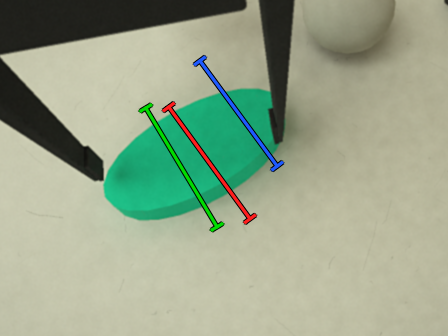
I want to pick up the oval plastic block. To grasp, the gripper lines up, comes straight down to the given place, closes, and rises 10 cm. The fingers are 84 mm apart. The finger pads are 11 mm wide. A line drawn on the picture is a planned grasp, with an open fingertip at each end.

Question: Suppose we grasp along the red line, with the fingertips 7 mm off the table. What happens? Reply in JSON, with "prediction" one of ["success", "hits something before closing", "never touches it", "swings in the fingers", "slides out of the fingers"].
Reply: {"prediction": "success"}
